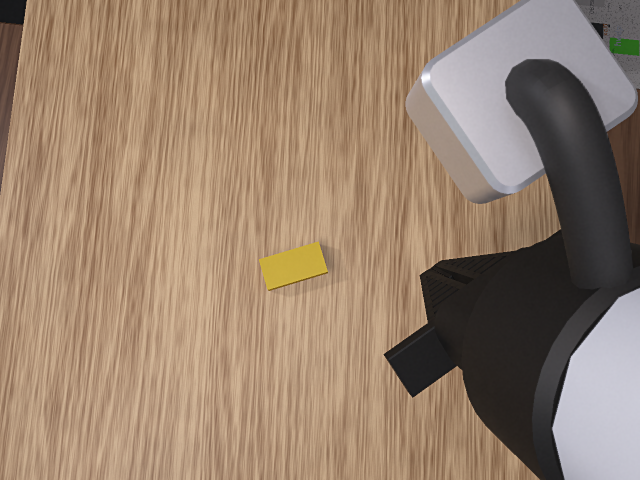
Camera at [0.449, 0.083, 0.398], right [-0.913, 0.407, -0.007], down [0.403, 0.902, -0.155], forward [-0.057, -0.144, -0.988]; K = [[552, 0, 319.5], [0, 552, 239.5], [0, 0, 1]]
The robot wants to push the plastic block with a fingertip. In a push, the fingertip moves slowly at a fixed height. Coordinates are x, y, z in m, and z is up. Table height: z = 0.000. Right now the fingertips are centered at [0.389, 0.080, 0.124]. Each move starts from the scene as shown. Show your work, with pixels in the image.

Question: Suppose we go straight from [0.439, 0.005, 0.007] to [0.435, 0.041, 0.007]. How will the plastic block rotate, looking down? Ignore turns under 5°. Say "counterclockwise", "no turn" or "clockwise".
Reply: Center of mass: [293, 266]
Path: [292, 220] to [318, 263]
Looking along the push, its line passes 0.016 m left of the center of mass.
Pushing on the left turns it clockwise.
Answer: clockwise

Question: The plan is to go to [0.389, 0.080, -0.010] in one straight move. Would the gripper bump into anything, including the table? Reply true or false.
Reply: Path of the gripper's tip: [432, 271] to [396, 289]
Height above the table: 0.124 m to -0.010 m
After 0.124 m, a finger hits the table at [402, 288].
Answer: true

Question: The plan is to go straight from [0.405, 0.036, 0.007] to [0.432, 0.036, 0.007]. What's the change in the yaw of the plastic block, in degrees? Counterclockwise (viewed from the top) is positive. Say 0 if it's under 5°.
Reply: Center of mass: [293, 266]
Path: [352, 240] to [318, 255]
The line of the push goes through the center of mass.
That leaves almost no lever to turn it.
Answer: 0
